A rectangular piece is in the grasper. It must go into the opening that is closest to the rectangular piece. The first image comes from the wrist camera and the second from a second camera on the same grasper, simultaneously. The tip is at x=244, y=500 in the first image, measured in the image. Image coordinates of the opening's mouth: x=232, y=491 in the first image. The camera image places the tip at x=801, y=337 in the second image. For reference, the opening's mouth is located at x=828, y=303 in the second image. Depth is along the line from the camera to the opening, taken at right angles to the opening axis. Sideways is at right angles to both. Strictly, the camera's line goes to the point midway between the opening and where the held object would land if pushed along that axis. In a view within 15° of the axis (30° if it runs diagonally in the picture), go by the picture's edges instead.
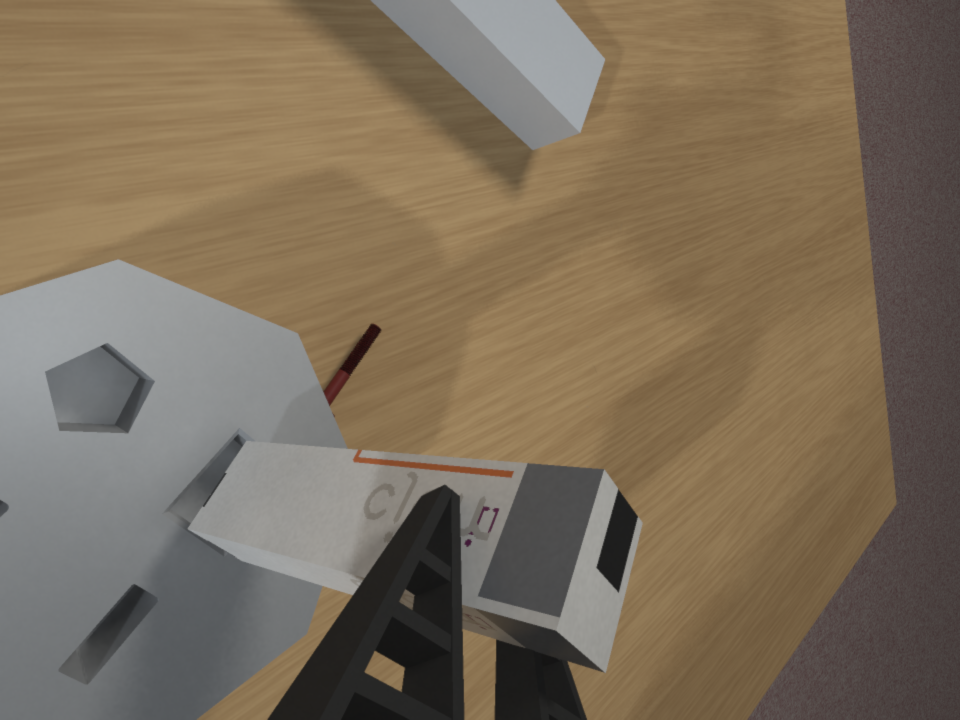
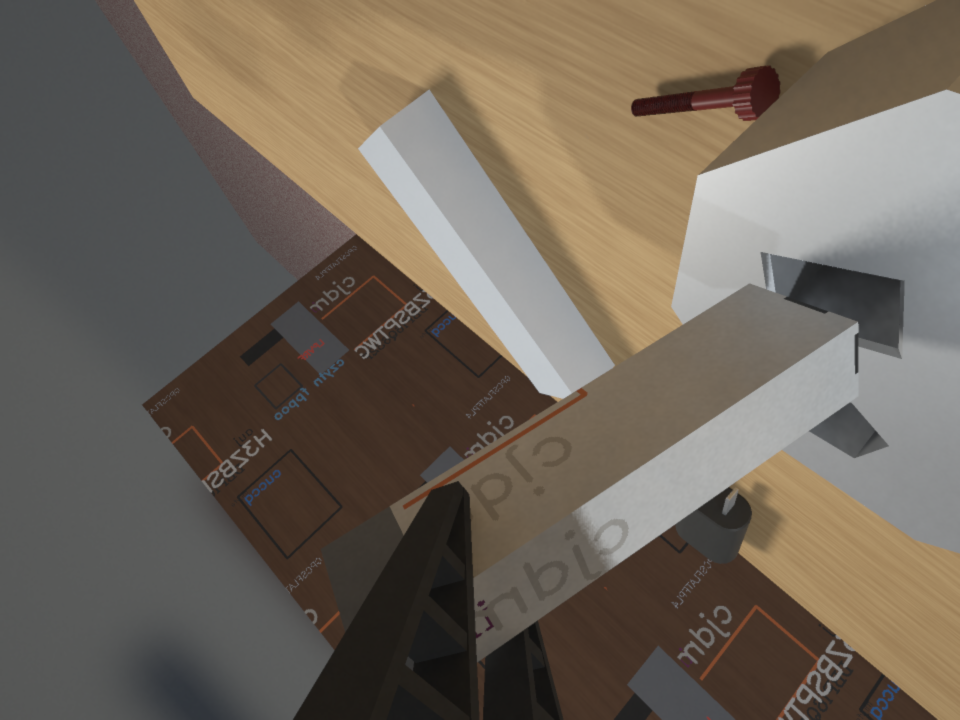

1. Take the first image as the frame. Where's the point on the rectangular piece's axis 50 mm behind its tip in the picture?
x=434, y=537

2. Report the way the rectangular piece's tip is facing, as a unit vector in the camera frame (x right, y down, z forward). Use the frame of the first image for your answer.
[-0.79, 0.04, 0.62]

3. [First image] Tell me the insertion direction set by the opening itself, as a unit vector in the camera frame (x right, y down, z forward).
[-0.63, -0.02, 0.78]

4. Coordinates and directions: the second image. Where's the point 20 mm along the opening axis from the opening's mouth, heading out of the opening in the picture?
x=754, y=389

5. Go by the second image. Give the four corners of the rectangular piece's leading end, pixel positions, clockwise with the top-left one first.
x=749, y=283, x=858, y=321, x=858, y=396, x=757, y=348

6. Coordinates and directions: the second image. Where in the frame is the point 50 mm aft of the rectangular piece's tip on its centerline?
x=530, y=515

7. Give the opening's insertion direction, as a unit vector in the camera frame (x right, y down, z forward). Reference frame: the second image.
[0.70, -0.66, 0.26]

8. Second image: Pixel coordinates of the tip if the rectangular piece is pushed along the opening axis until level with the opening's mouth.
x=830, y=304

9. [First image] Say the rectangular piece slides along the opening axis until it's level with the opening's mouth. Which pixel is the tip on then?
x=231, y=492

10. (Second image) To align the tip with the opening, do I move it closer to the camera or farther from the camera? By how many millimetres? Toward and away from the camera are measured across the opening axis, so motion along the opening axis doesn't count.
Farther, 0.1 mm

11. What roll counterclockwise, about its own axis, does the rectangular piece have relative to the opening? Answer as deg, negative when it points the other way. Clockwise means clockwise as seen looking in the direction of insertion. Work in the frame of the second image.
3.8

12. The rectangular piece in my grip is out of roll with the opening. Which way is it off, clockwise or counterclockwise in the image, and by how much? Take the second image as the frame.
Counterclockwise, by 3.8°.

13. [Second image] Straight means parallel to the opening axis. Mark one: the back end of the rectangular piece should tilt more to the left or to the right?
right

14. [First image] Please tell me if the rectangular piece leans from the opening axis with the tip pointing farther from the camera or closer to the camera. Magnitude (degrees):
Closer, 8.2°
